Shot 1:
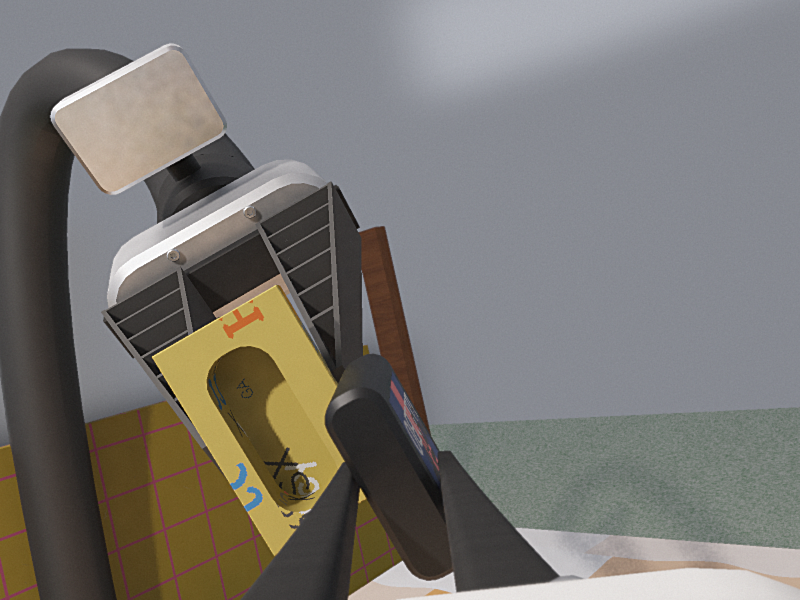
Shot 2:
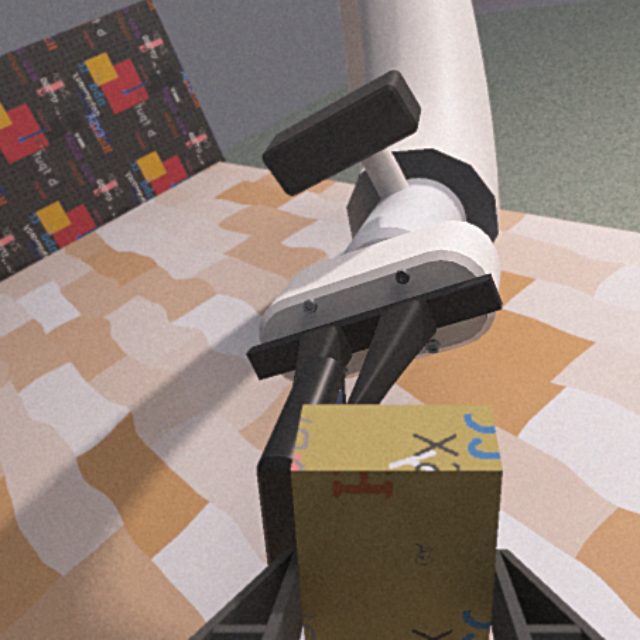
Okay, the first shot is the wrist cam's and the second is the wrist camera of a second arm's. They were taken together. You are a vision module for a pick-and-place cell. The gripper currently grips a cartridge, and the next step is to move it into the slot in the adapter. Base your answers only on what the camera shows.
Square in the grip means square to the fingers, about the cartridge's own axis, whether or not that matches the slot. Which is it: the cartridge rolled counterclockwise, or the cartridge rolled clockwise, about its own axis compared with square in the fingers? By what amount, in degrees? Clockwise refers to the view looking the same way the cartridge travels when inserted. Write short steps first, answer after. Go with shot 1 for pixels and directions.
Across its leading end, its midline runs from (381, 436) to (414, 418)
Square in the fingers, that would run from (379, 429) to (416, 425)
So it's rolled about 23° counterclockwise
So: 23° counterclockwise

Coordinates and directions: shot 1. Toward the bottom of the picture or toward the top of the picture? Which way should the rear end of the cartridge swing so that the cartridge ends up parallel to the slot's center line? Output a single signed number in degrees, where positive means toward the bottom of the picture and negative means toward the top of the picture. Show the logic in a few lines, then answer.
Leading end at (398, 427)
30 mm back along its center line: (396, 471)
If it were straight, that would be at (417, 458)
The difference has a component of 12.8 px toward the bottom of the picture
At about 5.53 px/mm, that's 12.8 / 5.53 = 2.3 mm
Its rear end leans asin(2.3 / 30) = 4° that way, so its leading end points toward the top of the picture
So: -4

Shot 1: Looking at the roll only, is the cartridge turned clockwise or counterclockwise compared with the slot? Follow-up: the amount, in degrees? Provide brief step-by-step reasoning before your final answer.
Across its leading end, its midline runs from (381, 436) to (414, 418)
Matched to the slot, that would run from (382, 436) to (414, 418)
So it's rolled about 1° clockwise
So: 1° clockwise

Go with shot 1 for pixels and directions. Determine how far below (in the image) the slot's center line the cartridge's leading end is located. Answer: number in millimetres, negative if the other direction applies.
-1.9

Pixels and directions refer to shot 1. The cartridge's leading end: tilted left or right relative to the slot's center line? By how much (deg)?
7° right
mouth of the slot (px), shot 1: (273, 429)
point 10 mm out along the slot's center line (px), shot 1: (270, 438)
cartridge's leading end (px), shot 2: (285, 527)
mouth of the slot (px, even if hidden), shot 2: (404, 524)
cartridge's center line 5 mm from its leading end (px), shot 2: (291, 509)
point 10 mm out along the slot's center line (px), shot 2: (404, 485)
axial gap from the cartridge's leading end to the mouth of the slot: 10.9 mm
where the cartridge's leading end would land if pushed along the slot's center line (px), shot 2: (277, 571)
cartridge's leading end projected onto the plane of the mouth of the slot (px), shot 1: (393, 418)
